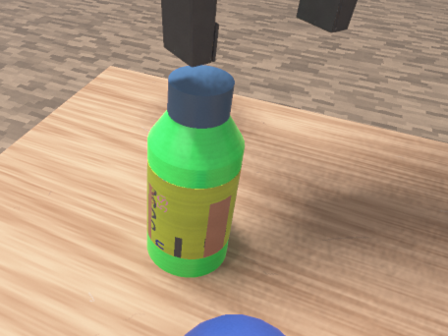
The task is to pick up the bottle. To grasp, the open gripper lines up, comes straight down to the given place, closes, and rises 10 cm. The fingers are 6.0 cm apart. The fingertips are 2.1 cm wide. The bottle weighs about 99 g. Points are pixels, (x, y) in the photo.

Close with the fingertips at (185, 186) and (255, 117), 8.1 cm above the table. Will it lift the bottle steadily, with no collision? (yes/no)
no
